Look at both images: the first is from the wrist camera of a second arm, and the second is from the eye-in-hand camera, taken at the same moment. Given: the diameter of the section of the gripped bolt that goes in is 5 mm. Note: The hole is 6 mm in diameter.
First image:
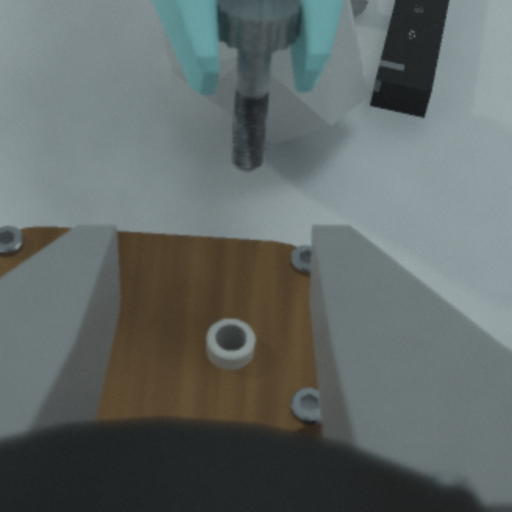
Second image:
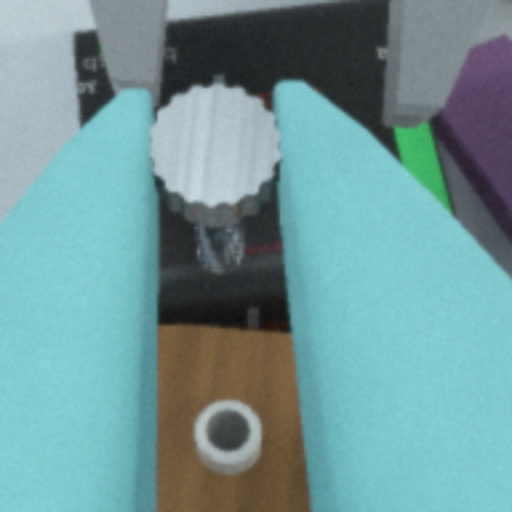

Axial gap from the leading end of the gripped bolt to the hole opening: 49 mm
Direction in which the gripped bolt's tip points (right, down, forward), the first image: [-0.05, 0.76, 0.65]
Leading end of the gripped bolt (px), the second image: [221, 252]
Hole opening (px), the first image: [231, 337]
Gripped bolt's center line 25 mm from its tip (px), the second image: [215, 156]
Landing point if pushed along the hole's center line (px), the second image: [229, 430]
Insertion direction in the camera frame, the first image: [-0.07, 0.65, 0.76]
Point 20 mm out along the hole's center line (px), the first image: [237, 274]
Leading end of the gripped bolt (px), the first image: [247, 162]

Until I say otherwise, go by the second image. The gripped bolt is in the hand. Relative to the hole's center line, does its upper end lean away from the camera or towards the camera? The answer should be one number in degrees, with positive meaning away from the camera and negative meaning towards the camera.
-9

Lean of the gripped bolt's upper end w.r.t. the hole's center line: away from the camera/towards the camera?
Towards

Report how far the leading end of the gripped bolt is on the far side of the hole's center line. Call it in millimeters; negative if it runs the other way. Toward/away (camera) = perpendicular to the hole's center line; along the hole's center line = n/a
0
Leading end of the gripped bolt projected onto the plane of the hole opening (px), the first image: [229, 337]
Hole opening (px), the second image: [228, 430]

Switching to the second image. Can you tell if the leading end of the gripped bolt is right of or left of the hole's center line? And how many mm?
0 mm

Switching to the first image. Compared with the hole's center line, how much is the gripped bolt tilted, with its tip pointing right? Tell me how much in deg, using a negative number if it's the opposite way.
1
